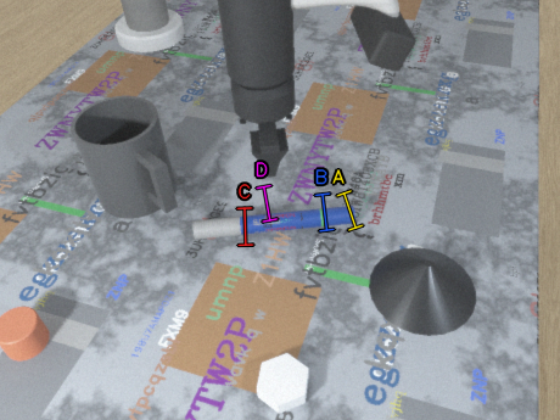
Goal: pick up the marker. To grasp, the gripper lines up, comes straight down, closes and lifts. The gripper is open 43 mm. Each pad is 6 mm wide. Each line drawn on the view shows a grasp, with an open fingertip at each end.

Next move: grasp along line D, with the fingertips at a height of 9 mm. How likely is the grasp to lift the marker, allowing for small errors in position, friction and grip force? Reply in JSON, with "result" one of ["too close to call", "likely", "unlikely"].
{"result": "unlikely"}
